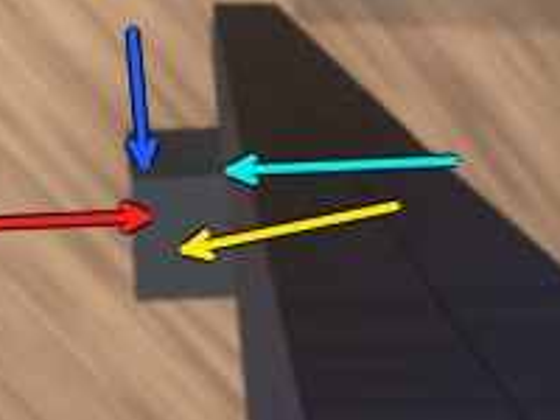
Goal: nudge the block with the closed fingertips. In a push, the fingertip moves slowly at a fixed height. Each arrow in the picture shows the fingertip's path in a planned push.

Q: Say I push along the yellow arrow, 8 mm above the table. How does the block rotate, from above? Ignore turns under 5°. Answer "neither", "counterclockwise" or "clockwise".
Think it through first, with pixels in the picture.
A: The push goes from [395, 206] to [185, 249].
In the picture, it goes mostly left.
The center of mass is at [190, 210].
The push's line passes below the center of mass.
Pushing left, below the center of mass, turns it clockwise.
Answer: clockwise
